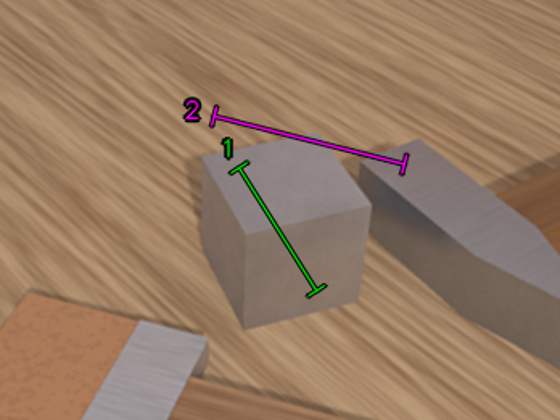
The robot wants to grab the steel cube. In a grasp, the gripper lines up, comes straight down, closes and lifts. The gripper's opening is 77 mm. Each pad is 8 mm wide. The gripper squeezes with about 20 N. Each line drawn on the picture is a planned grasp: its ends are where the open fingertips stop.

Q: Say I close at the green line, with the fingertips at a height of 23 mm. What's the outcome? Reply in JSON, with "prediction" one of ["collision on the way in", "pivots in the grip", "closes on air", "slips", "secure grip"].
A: {"prediction": "secure grip"}
